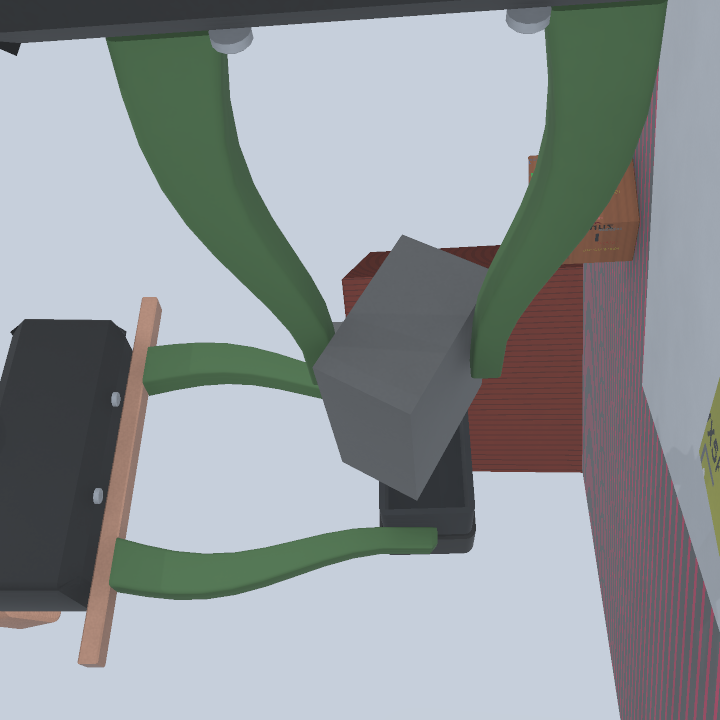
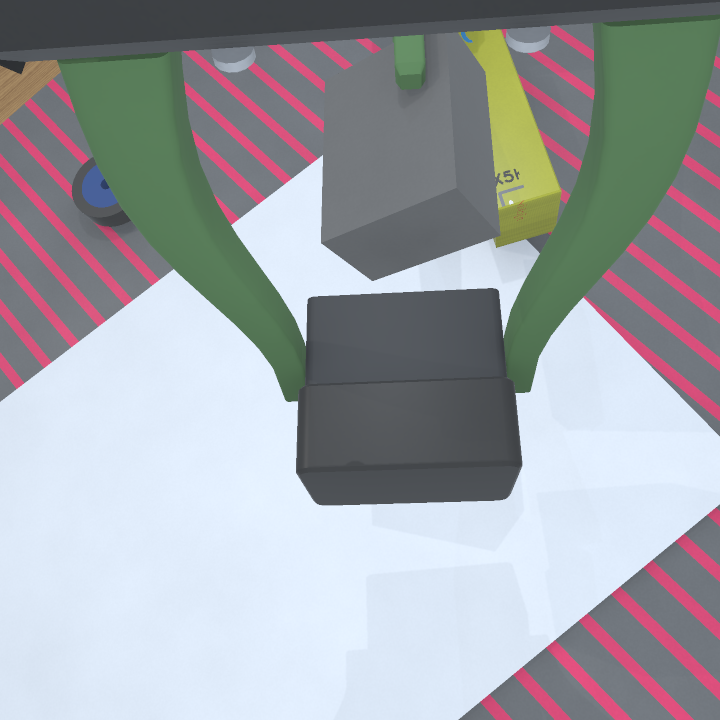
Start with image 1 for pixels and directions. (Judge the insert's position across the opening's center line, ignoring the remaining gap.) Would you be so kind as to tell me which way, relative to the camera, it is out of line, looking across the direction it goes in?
Toward the camera
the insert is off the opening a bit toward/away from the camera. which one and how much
toward, 2.4 mm
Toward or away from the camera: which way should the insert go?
Away from the camera
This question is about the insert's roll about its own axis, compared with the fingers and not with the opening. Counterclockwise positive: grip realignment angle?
+30°
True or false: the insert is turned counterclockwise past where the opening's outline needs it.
False
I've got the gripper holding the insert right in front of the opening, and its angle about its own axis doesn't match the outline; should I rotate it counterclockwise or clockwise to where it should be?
Rotate it 30° counterclockwise.
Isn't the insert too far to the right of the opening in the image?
No
